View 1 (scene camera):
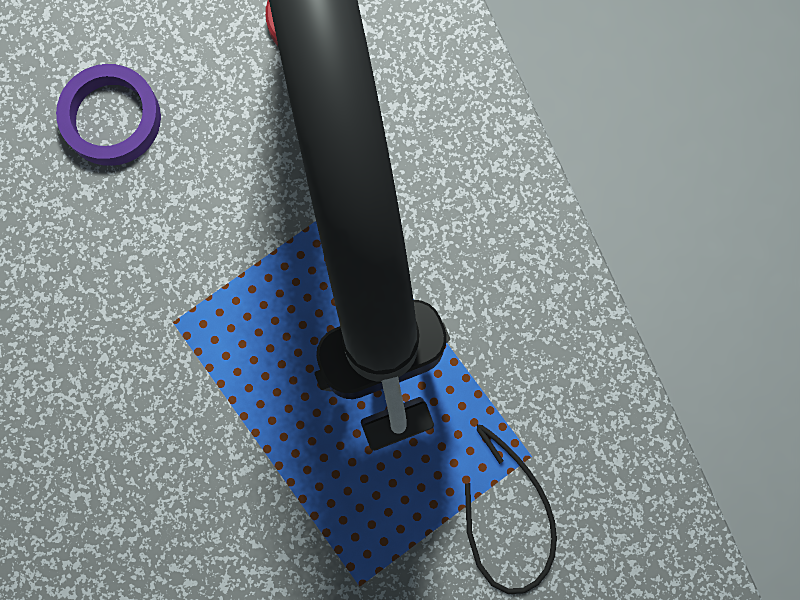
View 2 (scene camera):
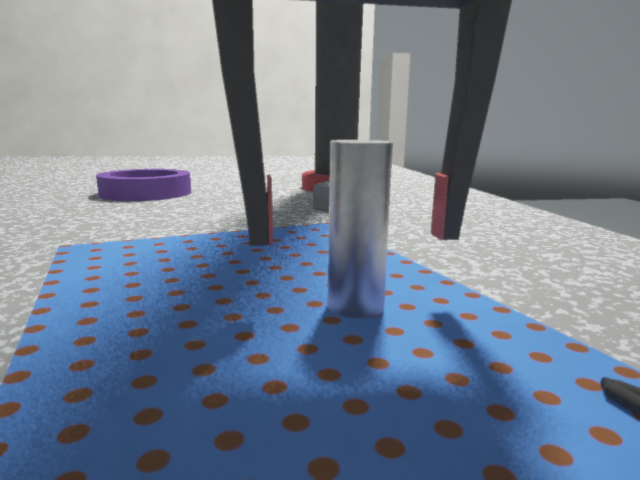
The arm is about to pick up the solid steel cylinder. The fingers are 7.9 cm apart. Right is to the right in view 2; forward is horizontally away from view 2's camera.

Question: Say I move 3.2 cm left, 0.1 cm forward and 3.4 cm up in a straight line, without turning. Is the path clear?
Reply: No.
